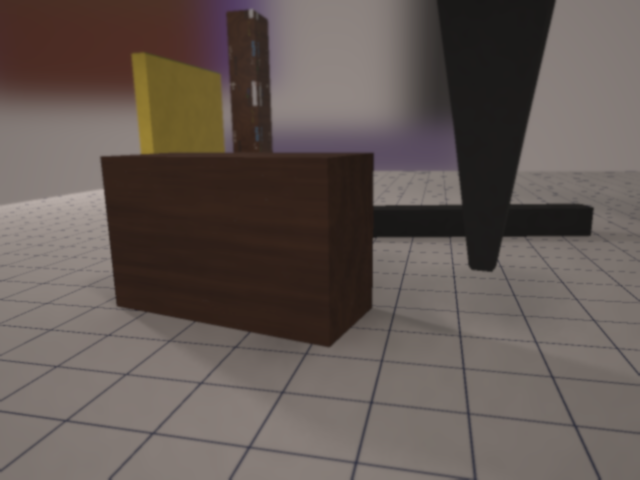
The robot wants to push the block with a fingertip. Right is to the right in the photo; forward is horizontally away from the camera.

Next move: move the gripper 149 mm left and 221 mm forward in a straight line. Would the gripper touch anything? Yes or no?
Yes
